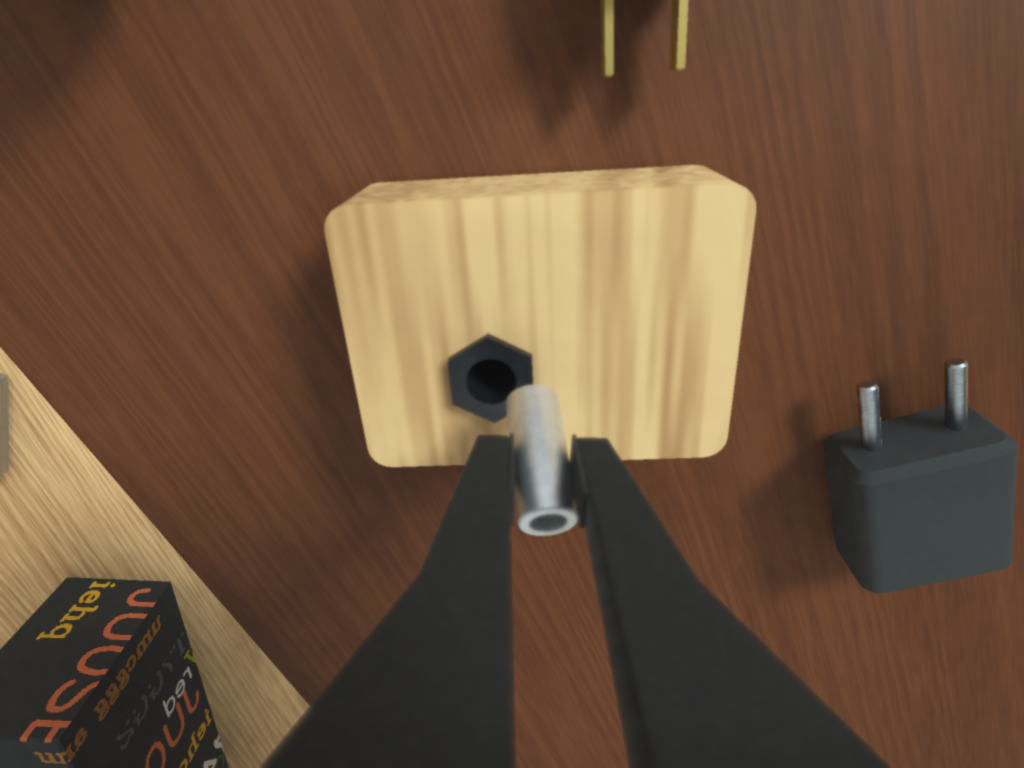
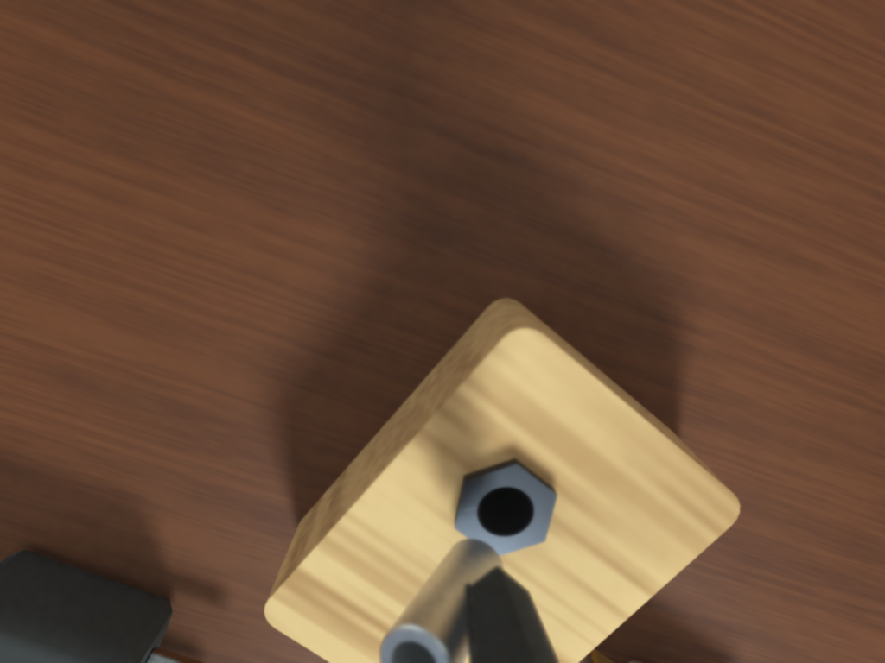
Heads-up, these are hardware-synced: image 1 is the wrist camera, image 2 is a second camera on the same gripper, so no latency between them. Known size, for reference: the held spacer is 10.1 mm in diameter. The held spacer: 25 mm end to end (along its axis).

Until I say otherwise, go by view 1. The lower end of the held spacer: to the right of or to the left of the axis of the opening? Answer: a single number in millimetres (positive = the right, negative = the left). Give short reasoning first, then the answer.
Tip at (532, 401), opening at (491, 382)
Gap along the axis ≈ 7.3 mm
Pushed straight in, it lands at (532, 384)
Its miss has a component of 41.0 px to the right
Scale that way ≈ 4.94 px/mm
Offset = 41.0 / 4.94 = 8.3 mm
So: 8.3
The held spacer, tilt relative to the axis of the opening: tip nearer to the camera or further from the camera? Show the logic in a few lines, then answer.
Tip at (532, 401)
20 mm back along its center line: (544, 493)
If it were straight, that would be at (532, 461)
The difference has a component of 38.3 px further from the camera
At about 4.92 px/mm, that's 38.3 / 4.92 = 7.8 mm
Its back end leans asin(7.8 / 20) = 23° that way, so its tip points nearer to the camera
So: nearer
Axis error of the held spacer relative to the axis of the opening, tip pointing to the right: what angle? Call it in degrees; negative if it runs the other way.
-8
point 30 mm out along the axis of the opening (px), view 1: (479, 468)
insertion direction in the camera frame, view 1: [0.03, -0.46, 0.89]
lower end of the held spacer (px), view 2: (475, 567)
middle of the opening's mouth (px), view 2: (505, 512)
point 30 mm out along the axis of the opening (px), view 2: (536, 655)
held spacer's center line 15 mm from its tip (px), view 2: (444, 618)
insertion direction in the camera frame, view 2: [-0.01, -0.26, 0.97]
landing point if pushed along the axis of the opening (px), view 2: (472, 540)
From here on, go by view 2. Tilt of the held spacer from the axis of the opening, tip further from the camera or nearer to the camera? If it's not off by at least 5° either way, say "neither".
further
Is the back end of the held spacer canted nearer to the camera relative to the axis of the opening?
yes
